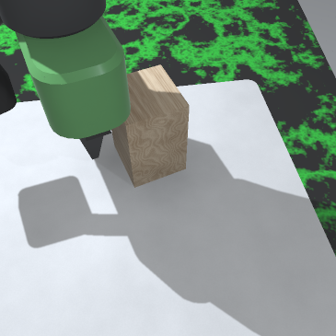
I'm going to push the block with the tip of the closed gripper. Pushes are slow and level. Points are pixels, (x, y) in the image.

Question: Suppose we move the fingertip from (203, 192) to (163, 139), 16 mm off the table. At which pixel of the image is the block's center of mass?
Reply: (147, 128)

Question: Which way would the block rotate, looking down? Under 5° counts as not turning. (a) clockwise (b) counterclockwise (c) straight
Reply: b
